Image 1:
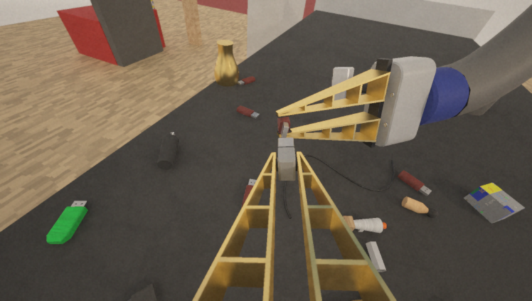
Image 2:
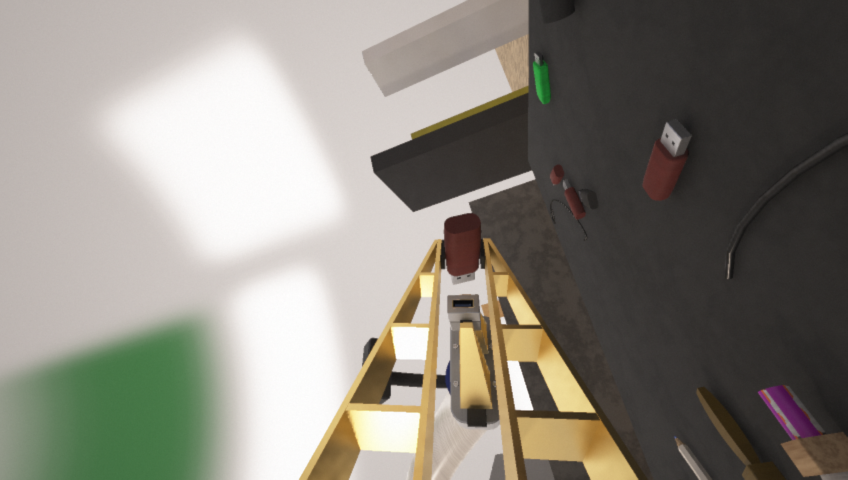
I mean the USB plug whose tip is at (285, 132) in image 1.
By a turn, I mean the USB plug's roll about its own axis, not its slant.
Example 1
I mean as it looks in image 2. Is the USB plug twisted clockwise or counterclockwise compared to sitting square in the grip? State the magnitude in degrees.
15° counterclockwise

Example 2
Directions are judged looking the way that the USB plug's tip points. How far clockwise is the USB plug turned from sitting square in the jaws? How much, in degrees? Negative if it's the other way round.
-15

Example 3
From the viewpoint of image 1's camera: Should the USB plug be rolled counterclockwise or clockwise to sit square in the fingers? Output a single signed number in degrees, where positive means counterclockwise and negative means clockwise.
15

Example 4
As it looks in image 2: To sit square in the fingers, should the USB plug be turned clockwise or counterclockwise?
Clockwise
